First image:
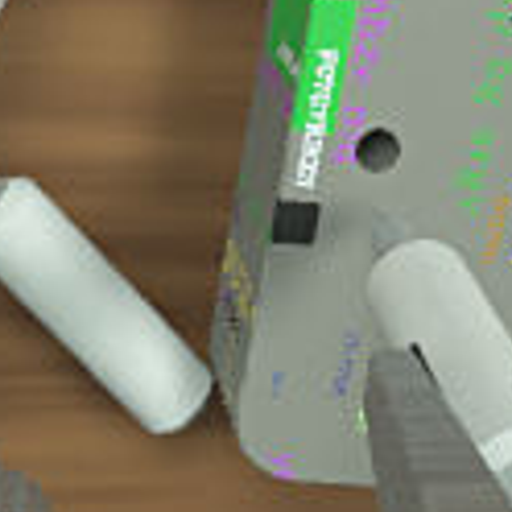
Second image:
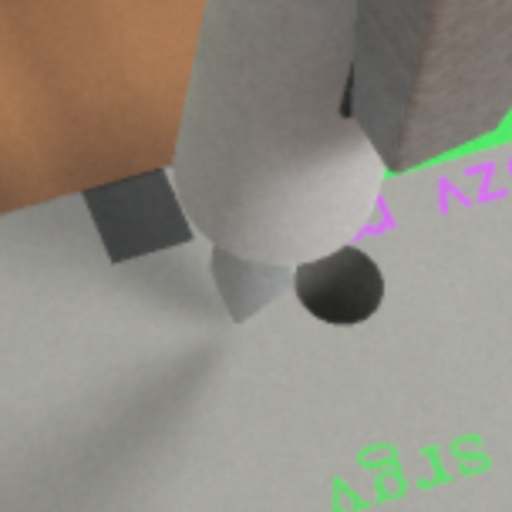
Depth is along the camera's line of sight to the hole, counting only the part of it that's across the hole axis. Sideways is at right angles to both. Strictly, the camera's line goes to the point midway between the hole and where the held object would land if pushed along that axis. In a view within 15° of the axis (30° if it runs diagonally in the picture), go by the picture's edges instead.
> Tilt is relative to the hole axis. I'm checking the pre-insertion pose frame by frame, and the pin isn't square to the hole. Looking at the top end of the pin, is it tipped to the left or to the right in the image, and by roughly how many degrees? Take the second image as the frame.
To the left, about 2°
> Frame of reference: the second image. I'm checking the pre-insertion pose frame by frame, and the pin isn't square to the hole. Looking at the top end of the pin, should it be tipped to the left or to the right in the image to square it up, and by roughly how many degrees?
To the right, about 2°
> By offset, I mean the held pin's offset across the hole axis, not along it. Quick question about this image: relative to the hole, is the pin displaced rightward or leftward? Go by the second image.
It's displaced leftward.
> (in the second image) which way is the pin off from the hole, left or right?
left
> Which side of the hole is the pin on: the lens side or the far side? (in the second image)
the lens side
